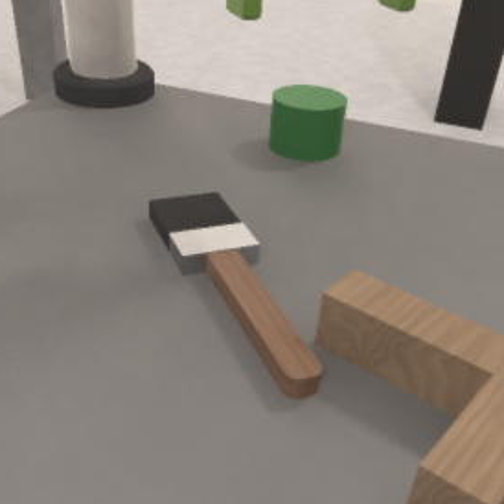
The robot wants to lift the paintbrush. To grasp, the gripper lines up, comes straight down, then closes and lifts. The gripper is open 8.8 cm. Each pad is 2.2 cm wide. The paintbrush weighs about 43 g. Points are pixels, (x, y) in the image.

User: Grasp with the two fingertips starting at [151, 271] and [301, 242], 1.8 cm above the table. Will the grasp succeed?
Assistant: No.
